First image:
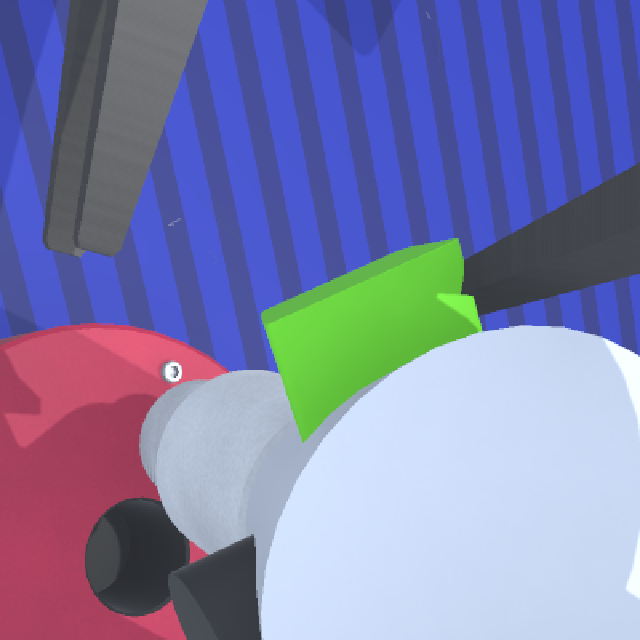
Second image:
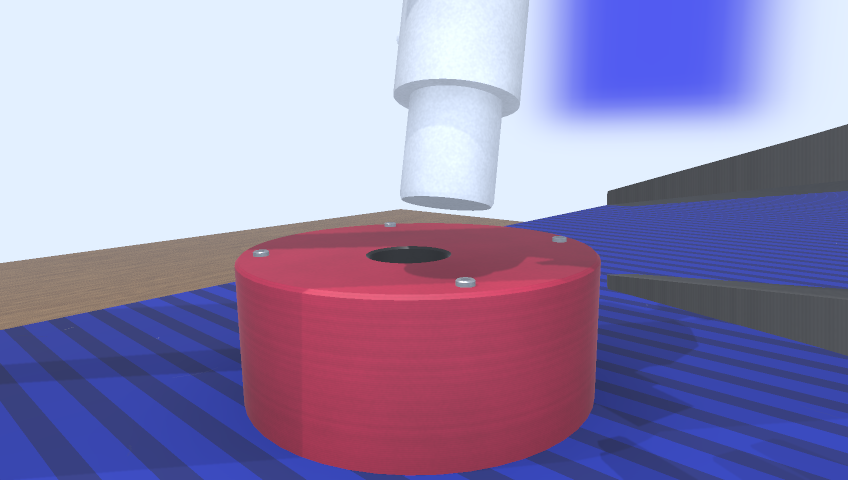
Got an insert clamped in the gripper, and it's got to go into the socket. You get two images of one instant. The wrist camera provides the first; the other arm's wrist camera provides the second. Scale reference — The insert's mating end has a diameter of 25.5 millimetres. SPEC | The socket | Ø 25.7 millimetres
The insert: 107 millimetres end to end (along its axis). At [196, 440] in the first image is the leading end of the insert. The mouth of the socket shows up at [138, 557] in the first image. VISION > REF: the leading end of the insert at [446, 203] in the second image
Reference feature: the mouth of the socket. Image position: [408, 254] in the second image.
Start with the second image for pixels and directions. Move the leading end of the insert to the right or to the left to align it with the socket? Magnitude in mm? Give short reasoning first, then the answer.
Tip at [446, 203], socket at [408, 254]
Gap along the axis ≈ 18.7 mm
Pushed straight in, it lands at [446, 271]
Its miss has a component of 37.4 px to the right
Scale that way ≈ 3.36 px/mm
Offset = 37.4 / 3.36 = 11.1 mm
Answer: Left, 11.1 mm
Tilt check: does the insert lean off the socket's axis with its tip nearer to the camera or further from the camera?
Nearer
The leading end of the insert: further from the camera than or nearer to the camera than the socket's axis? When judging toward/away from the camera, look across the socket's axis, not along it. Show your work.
The second image: tip at [446, 203], socket at [408, 254]
The first image: tip at [196, 440], socket at [138, 557]
Let g be the gap along the axis, d the offset away from the second image's camera, and s the offset to the right in the second image
s ≈ 11.1 mm
In the second image it looks 13.4 mm out along the axis: 0.98 g + 0.2 d - 0.01 s = 13.4
In the first image it looks -26.4 mm across the axis (down is positive): 0.95 d - 0.3 s = -26.4
Solving: g = 18.7 mm, d = -24.3 mm
Answer: Nearer
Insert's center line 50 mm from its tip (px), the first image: [295, 487]
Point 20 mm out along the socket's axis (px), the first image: [184, 567]
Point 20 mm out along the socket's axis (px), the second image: [407, 191]
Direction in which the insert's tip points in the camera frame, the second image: [-0.10, 0.99, -0.06]
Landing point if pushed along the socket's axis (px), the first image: [152, 439]
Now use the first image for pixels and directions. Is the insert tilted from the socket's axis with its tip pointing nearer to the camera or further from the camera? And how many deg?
Further, 11°
